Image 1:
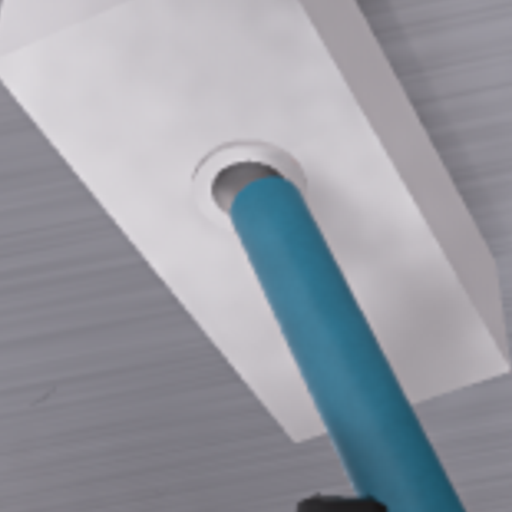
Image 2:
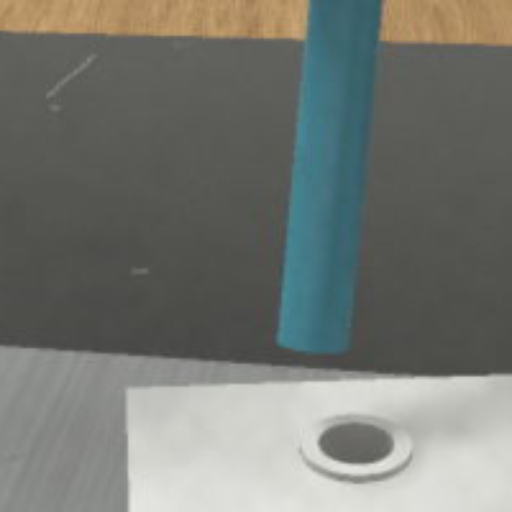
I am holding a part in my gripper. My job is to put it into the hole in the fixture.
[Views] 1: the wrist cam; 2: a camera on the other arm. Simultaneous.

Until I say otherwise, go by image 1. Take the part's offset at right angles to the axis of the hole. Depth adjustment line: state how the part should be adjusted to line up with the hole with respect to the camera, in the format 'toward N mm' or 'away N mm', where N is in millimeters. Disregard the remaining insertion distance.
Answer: away 7.2 mm
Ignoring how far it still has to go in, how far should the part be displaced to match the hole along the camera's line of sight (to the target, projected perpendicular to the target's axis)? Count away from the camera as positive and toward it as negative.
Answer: +7.2 mm
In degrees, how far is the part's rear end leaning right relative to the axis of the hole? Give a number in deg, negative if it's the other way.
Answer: 17
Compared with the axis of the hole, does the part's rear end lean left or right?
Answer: right
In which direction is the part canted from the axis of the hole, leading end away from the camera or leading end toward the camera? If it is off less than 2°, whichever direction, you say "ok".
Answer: away
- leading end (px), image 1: [266, 208]
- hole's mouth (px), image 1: [250, 191]
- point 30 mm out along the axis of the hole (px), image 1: [245, 364]
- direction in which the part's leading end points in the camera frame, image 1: [-0.37, -0.70, 0.61]
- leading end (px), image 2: [312, 344]
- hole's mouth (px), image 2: [356, 443]
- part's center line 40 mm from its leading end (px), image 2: [344, 17]
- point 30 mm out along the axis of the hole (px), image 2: [365, 229]
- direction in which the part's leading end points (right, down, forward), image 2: [-0.10, 0.95, 0.28]
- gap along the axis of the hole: 11.6 mm
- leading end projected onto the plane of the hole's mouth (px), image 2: [310, 422]
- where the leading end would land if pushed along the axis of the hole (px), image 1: [267, 146]
